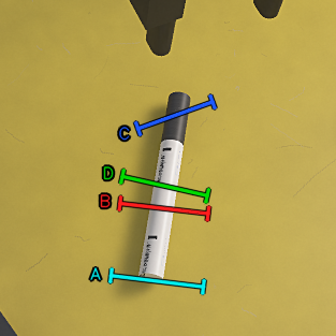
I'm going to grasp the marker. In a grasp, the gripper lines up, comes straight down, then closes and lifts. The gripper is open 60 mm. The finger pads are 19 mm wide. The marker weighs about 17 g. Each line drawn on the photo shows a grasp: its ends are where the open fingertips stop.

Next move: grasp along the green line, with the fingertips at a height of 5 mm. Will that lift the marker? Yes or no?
No
